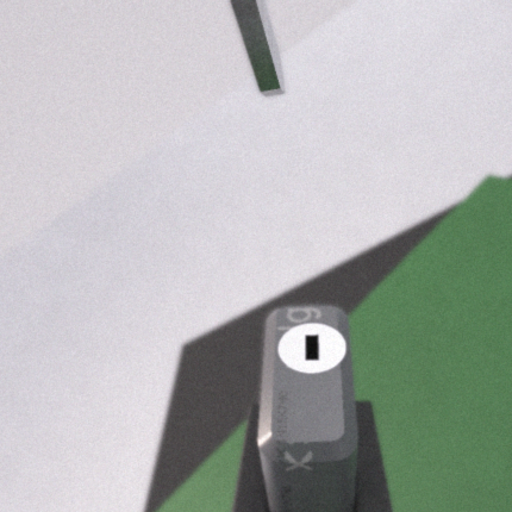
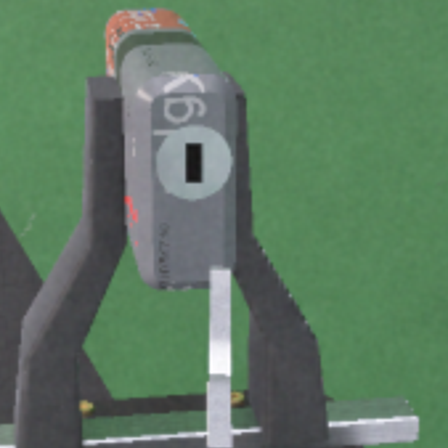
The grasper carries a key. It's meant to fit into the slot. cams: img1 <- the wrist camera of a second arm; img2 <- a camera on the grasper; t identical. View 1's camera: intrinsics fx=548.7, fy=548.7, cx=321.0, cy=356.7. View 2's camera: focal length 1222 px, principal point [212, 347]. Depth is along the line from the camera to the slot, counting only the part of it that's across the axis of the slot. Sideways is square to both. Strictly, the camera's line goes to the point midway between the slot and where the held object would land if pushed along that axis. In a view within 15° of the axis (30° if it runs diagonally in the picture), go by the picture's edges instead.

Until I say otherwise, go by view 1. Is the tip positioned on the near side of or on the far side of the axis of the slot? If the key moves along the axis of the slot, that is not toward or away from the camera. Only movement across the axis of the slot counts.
Near side
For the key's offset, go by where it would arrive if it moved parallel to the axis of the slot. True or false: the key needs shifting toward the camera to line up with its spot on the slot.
False
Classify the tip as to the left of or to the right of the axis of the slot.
Left
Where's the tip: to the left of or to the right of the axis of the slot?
Left
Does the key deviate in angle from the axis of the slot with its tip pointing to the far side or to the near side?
Far side
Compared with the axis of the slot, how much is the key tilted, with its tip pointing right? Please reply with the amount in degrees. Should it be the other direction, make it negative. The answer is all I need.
9
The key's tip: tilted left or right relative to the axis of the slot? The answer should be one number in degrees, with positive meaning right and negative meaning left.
9
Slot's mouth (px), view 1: [312, 347]
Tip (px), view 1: [275, 89]
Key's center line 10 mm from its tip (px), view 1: [253, 14]
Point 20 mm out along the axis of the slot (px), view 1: [308, 261]
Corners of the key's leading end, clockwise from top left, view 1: [265, 85], [285, 82], [285, 94], [265, 97]
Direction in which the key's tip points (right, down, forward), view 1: [0.16, 0.35, 0.93]
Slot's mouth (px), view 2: [193, 163]
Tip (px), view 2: [220, 272]
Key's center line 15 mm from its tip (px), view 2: [219, 357]
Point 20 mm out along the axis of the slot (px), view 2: [212, 201]
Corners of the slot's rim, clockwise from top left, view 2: [185, 143], [202, 142], [202, 182], [185, 183]
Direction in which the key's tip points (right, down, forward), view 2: [0.01, -0.72, 0.69]
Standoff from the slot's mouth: 46.8 mm
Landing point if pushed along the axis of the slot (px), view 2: [174, 168]
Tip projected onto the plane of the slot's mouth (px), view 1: [294, 350]
